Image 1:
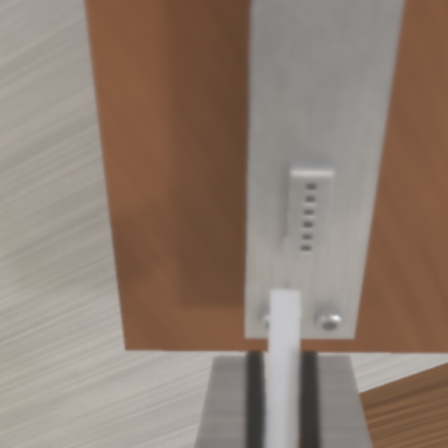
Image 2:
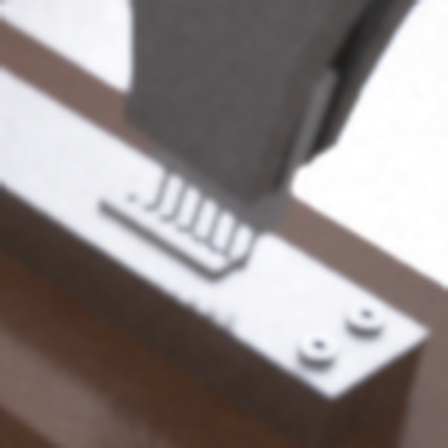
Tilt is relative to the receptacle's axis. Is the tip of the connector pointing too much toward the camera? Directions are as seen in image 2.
No
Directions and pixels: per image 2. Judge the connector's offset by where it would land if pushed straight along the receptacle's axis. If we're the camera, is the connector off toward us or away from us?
toward us
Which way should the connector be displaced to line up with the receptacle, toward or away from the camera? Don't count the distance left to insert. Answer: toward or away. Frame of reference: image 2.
away
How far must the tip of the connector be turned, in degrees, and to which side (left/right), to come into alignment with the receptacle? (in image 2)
6 degrees, right
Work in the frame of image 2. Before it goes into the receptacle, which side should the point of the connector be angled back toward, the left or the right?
It should be angled back toward the right.
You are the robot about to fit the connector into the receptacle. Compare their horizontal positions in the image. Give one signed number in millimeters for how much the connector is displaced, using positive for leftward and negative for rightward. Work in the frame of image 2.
-3.2 mm
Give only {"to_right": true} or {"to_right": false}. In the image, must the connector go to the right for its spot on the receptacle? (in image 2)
{"to_right": false}
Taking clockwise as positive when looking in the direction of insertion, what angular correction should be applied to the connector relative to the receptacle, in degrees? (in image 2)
3°
